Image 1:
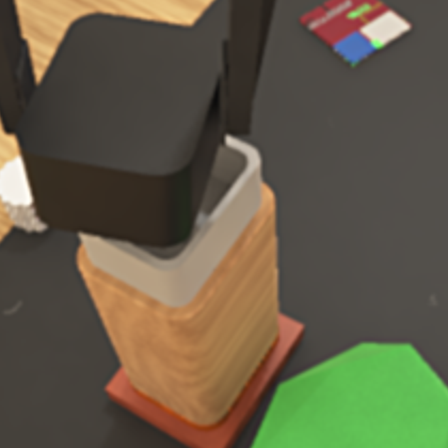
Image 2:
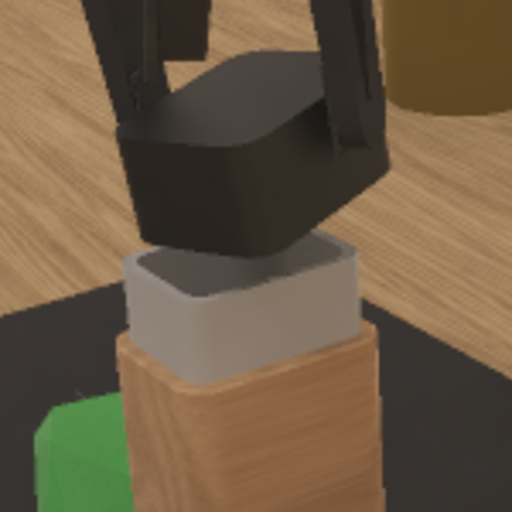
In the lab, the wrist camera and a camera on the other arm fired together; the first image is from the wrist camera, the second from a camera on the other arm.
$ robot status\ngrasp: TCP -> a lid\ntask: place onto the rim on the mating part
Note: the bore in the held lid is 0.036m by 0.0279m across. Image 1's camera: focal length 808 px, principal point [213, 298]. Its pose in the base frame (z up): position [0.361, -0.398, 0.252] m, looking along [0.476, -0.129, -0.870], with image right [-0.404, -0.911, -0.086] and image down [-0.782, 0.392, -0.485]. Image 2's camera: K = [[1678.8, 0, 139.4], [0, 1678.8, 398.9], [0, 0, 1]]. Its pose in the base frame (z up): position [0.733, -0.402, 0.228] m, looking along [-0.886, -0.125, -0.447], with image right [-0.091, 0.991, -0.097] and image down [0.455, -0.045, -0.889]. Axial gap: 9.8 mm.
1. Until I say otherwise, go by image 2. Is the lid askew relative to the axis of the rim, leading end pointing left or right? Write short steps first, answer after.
Leading end at [266, 202]
10 mm back along its center line: [255, 147]
If it were straight, that would be at [262, 146]
The difference has a component of 7.7 px left
At about 6.0 px/mm, that's 7.7 / 6.0 = 1.3 mm
Its rear end leans asin(1.3 / 10) = 7° that way, so its leading end points right
Answer: Right
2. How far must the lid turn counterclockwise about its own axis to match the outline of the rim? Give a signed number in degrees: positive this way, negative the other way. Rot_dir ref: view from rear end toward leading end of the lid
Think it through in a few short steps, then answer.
Across its leading end, its midline runs from [198, 194] to [339, 210]
Matched to the rim, that would run from [221, 182] to [315, 224]
So it's rolled about 21° counterclockwise
Answer: -21
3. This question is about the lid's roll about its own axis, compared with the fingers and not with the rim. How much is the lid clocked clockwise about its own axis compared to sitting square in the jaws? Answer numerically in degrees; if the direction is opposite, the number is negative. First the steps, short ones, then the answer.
Across its leading end, its midline runs from [198, 194] to [339, 210]
Square in the fingers, that would run from [187, 203] to [349, 201]
So it's rolled about 13° clockwise
Answer: 13
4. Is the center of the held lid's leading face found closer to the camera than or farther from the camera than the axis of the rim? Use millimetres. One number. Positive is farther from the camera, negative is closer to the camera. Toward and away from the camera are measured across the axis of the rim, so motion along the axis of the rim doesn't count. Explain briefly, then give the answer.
Image 2: leading end at [266, 202], rim at [238, 255]
Image 1: leading end at [133, 164], rim at [167, 186]
Let g be the gap along the axis, d the offset away from image 2's camera, and s the offset to the right in image 2
s ≈ 5.4 mm
In image 2 it looks 8.6 mm out along the axis: 0.93 g + 0.37 d = 8.6
In image 1 it looks 5.7 mm out along the axis: 0.61 g - 0.76 d - 0.21 s = 5.7
Solving: g = 9.7 mm, d = -1.2 mm
Answer: -1.2
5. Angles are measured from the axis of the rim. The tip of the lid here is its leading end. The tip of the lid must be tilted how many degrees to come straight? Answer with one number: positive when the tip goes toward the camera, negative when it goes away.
+2°
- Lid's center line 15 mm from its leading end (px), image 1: [128, 105]
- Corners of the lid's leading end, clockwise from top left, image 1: [89, 87], [230, 110], [186, 254], [25, 224]
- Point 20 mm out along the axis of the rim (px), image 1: [152, 121]
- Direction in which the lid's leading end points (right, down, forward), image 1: [-0.01, 0.57, 0.82]
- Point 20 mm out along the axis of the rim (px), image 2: [230, 145]
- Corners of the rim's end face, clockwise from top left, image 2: [114, 259], [283, 210], [367, 252], [188, 306]
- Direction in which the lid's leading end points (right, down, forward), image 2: [0.23, 0.85, 0.47]
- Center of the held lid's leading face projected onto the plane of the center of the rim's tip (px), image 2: [269, 255]
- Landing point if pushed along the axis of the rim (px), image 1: [141, 193]
